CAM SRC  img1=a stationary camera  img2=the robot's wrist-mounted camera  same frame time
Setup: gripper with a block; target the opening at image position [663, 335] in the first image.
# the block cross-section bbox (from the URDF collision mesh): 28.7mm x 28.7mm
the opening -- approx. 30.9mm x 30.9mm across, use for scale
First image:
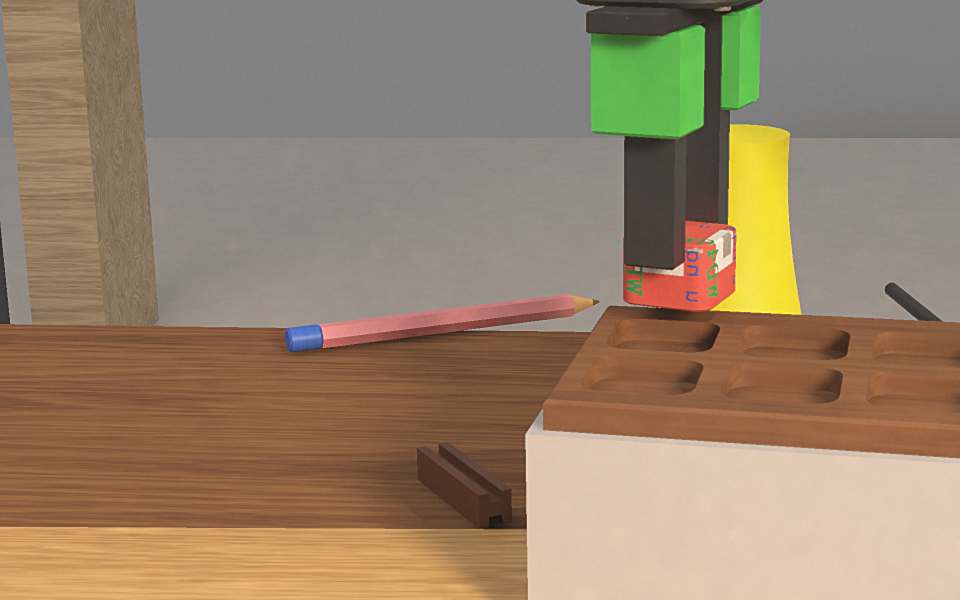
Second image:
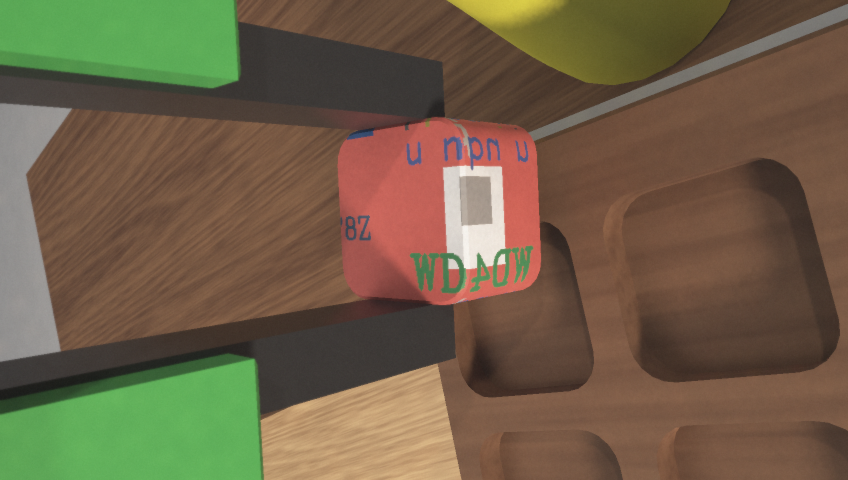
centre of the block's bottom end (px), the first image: (679, 296)
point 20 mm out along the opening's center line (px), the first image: (664, 269)
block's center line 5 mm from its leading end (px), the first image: (679, 280)
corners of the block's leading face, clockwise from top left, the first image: (619, 303), (653, 280), (737, 289), (707, 313)
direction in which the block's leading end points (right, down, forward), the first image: [0.02, 0.96, 0.27]
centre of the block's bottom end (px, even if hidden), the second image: (474, 210)
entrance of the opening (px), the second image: (510, 312)
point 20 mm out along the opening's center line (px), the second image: (440, 329)
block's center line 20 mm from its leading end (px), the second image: (396, 213)
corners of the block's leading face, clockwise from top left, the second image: (415, 142), (534, 125), (541, 288), (422, 282)
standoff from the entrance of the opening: 6.4 mm
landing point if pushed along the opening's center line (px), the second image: (495, 209)
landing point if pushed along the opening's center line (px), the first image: (679, 316)

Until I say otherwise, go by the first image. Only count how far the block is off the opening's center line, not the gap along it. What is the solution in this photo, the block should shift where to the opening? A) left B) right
A

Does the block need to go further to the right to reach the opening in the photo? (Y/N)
N

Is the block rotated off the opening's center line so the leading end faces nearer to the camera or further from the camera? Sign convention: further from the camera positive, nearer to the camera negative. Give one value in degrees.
0

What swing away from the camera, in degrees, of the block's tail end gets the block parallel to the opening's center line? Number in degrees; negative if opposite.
0

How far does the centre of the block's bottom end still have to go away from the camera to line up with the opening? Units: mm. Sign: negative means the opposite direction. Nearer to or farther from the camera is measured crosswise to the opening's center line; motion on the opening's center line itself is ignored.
-19.2

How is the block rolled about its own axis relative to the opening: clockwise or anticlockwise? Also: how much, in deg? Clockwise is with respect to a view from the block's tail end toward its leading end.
clockwise, 12°

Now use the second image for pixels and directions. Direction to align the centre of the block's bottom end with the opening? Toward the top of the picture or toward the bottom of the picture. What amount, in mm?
down, 19.7 mm
